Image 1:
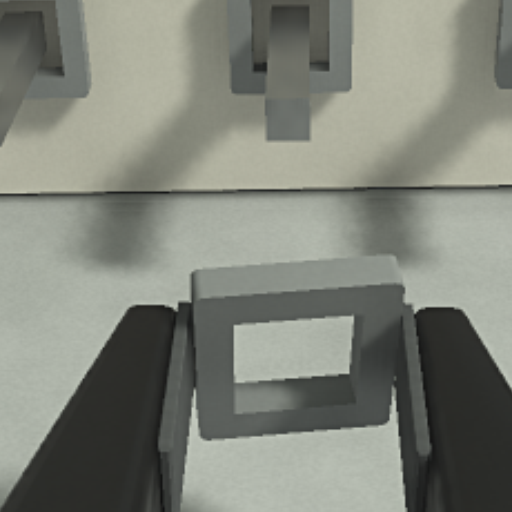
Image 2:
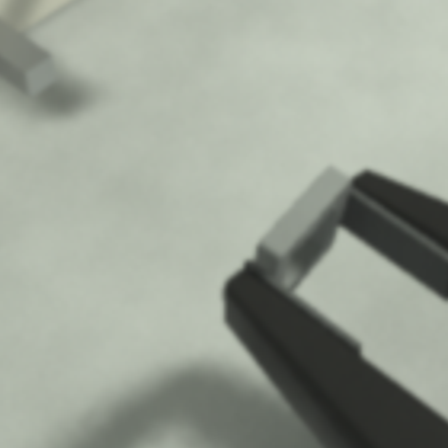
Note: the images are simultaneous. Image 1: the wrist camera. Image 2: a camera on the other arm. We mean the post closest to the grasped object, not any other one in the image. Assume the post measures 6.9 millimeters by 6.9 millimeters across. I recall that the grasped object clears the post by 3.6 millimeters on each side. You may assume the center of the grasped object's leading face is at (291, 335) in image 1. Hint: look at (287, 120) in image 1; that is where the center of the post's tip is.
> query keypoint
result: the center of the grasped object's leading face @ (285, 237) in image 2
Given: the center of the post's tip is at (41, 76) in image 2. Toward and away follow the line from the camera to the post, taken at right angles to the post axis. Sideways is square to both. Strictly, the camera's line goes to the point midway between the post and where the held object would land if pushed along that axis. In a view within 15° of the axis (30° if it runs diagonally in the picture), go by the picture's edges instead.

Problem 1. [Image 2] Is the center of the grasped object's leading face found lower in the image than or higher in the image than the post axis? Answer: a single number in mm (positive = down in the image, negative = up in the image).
-1.8

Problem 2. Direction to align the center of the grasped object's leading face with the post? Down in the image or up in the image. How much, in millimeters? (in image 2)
down, 1.8 mm

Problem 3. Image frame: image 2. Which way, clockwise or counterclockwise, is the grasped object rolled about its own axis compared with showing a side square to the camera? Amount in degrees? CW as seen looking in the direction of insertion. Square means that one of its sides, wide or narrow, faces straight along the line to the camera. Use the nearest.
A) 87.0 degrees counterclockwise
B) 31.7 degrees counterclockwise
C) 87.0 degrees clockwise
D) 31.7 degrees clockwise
D

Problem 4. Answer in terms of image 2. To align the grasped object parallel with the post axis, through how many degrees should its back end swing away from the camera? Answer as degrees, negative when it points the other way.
-15.5

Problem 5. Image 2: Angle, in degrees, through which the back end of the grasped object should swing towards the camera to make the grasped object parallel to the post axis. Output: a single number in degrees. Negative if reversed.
+15.5
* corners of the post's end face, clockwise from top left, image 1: (264, 99), (309, 98), (310, 140), (266, 141)
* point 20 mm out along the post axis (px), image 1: (286, 174)
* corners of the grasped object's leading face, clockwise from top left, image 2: (331, 161), (312, 231), (240, 312), (256, 243)
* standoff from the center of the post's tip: 67.2 mm
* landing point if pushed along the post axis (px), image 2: (44, 67)
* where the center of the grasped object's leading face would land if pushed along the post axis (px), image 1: (295, 110)
